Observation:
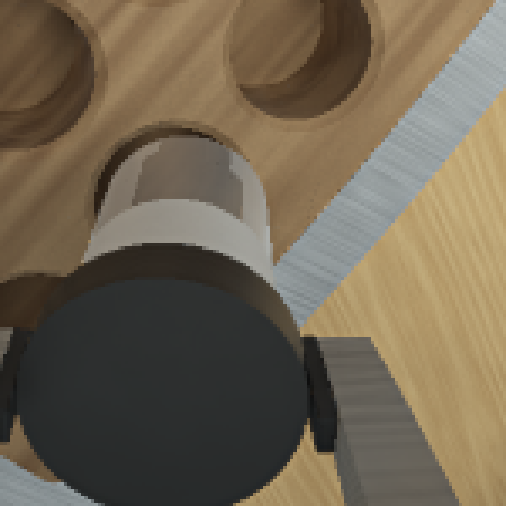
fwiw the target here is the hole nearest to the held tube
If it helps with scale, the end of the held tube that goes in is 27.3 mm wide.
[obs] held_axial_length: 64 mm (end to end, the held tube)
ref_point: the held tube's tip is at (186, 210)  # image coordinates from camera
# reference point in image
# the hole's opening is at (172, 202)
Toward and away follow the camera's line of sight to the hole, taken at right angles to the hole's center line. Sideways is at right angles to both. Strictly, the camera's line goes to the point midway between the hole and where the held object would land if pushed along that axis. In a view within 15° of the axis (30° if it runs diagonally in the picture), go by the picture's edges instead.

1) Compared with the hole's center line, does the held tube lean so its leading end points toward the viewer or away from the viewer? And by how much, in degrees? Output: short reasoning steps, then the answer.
Leading end at (186, 210)
50 mm back along its center line: (168, 347)
If it were straight, that would be at (280, 347)
The difference has a component of 51.1 px toward the viewer
At about 6.58 px/mm, that's 51.1 / 6.58 = 7.8 mm
Its back end leans asin(7.8 / 50) = 9° that way, so its leading end points away from the viewer
=> 9° away

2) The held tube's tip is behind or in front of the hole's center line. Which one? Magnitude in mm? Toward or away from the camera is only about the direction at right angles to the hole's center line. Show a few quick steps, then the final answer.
Leading end at (186, 210), hole at (172, 202)
Gap along the axis ≈ 18.9 mm
Pushed straight in, it lands at (162, 174)
Its miss has a component of 28.6 px toward the viewer
Scale that way ≈ 4.86 px/mm
Offset = 28.6 / 4.86 = 5.9 mm
=> 5.9 mm in front

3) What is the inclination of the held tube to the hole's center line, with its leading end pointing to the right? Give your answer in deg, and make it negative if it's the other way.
13

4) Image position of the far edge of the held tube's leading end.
(221, 267)

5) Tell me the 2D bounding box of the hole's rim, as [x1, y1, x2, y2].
[96, 129, 245, 270]

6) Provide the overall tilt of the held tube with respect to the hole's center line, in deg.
16
